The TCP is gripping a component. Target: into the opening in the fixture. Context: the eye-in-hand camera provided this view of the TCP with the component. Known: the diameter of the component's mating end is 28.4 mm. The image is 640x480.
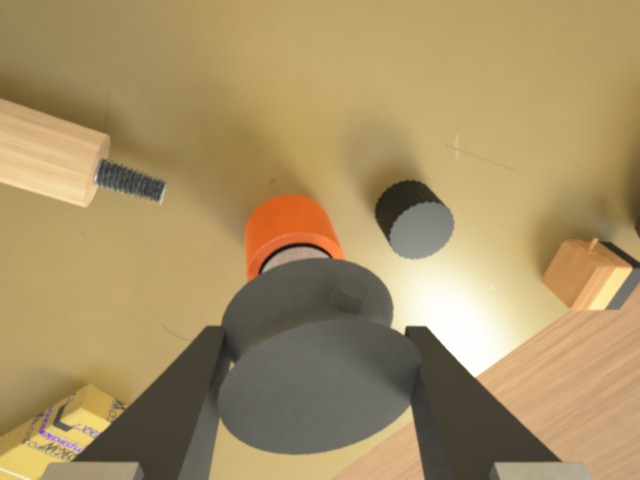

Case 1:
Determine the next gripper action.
It's lined up and straight, so slide it straight in.
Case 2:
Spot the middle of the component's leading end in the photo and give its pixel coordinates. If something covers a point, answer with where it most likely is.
[298, 277]
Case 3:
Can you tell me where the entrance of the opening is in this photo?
[297, 275]
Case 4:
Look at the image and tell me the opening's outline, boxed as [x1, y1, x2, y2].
[258, 242, 336, 305]
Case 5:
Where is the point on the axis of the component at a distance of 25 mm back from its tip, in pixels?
[309, 326]
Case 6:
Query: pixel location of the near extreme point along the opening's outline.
[290, 243]
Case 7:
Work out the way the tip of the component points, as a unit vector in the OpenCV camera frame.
[-0.17, -0.53, 0.83]
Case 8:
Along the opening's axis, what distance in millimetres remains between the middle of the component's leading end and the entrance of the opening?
1.1 mm
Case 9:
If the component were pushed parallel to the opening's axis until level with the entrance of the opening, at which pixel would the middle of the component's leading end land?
[298, 275]
